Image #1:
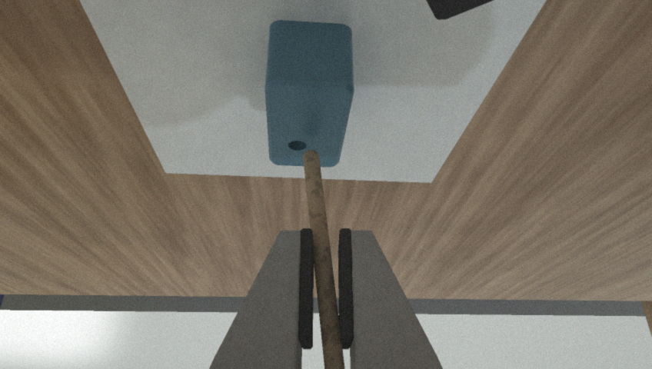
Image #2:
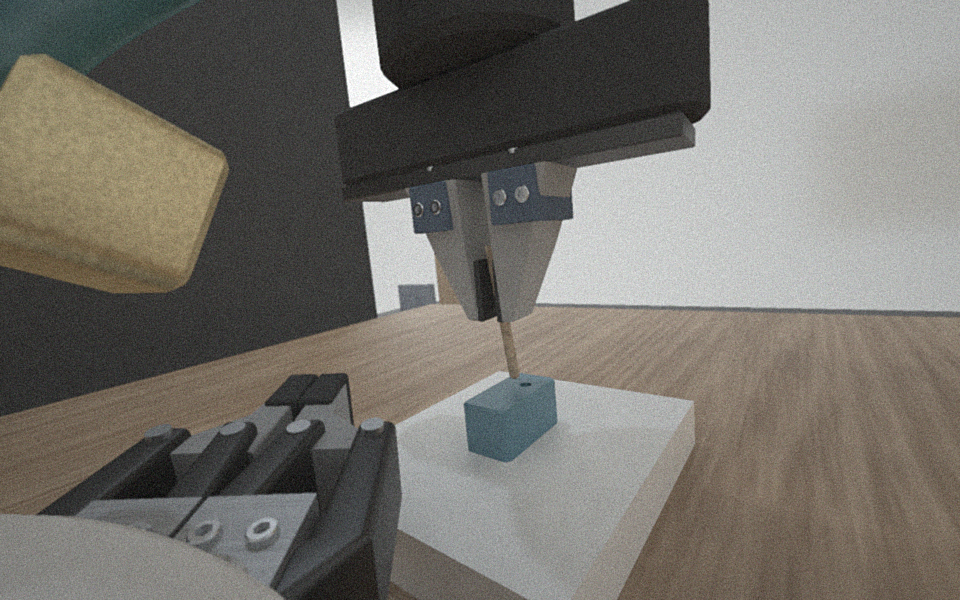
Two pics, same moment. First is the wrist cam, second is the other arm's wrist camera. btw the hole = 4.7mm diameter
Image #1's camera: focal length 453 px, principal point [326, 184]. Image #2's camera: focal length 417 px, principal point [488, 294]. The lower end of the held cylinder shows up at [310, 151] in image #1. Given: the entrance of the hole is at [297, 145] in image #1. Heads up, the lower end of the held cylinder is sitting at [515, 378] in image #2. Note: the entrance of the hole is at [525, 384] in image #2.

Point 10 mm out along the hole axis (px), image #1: [296, 180]
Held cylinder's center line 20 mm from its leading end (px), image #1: [318, 225]
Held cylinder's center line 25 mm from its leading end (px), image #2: [503, 314]
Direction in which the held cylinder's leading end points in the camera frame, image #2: [0.19, 0.98, 0.08]
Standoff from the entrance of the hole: 2.3 mm
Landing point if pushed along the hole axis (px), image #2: [515, 384]
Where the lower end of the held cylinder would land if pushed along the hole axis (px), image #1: [310, 143]
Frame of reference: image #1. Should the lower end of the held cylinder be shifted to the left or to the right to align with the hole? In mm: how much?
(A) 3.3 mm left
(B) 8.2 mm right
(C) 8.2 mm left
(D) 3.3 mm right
A
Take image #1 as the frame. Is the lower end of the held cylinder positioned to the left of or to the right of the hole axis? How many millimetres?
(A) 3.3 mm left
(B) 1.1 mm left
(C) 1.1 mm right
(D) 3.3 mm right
D
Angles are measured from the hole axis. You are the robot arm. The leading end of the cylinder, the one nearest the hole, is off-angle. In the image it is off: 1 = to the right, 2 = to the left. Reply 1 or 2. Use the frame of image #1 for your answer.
2
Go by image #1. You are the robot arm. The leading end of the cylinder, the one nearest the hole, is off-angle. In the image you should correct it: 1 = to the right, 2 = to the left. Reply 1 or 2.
1
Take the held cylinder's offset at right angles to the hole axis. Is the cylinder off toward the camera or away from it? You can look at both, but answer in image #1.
toward
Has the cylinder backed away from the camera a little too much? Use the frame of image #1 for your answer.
No
